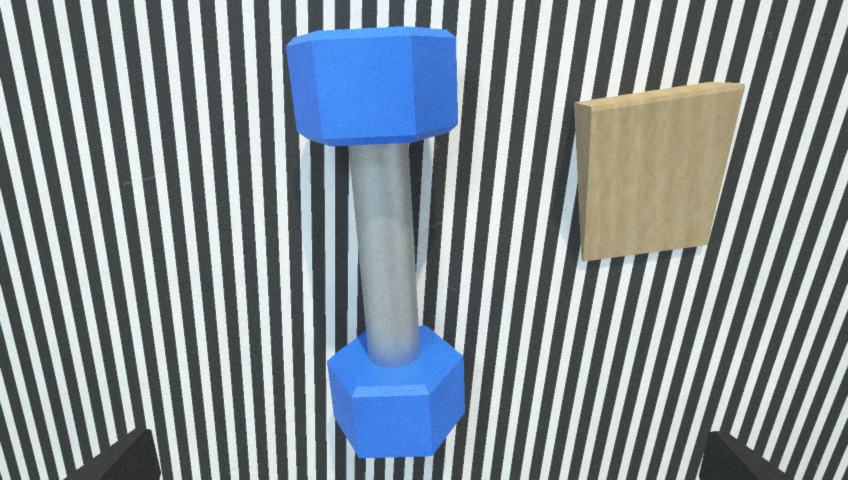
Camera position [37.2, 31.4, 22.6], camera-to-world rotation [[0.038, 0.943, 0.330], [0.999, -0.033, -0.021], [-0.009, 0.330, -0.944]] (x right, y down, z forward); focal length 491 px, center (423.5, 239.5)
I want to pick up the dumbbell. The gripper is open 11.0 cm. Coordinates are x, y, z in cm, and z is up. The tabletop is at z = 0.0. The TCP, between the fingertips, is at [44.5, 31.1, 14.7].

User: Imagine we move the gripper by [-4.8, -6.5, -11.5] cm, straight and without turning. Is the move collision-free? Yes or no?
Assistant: No
